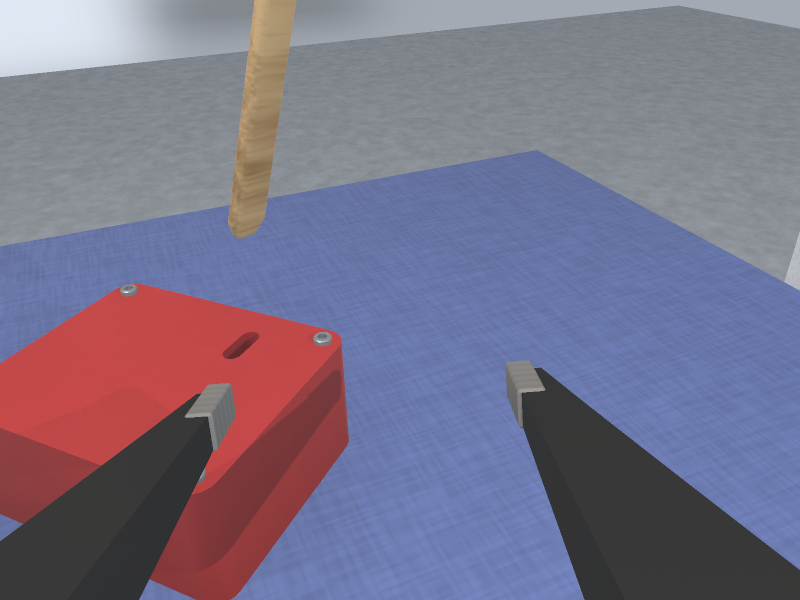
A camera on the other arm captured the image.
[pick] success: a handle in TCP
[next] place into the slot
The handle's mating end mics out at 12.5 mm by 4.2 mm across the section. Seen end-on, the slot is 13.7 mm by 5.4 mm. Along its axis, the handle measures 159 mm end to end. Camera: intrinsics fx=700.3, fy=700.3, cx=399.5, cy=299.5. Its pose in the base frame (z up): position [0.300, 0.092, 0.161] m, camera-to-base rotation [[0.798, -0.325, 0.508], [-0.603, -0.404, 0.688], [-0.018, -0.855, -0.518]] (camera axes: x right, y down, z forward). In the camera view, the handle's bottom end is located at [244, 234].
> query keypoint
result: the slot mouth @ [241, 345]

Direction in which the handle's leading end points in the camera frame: [-0.22, 0.85, 0.47]
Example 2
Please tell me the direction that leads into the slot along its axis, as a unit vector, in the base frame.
[0.00, 0.00, -1.00]
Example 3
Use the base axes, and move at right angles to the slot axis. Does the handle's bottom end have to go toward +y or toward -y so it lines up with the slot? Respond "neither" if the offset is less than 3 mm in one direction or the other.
-y
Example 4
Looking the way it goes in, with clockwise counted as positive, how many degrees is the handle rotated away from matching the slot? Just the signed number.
+4
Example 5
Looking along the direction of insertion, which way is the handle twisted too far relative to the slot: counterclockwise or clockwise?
clockwise
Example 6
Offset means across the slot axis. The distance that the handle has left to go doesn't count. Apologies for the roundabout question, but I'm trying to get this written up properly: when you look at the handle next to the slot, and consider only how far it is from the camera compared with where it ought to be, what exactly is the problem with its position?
It's too far from the camera
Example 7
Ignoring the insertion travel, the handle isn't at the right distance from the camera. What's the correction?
Bring it closer to the camera.
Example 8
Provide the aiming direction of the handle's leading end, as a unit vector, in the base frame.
[-0.22, 0.12, -0.97]
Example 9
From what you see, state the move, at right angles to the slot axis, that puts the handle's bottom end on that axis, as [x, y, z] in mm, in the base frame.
[-7.4, -3.9, 0.0]
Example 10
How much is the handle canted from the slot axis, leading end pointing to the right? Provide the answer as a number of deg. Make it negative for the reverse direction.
-14
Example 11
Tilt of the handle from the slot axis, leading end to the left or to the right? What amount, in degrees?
14° left
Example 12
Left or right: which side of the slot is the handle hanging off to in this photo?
right
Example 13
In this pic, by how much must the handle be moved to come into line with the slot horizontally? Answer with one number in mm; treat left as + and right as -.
+5 mm
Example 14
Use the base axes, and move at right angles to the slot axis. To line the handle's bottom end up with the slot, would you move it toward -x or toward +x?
-x
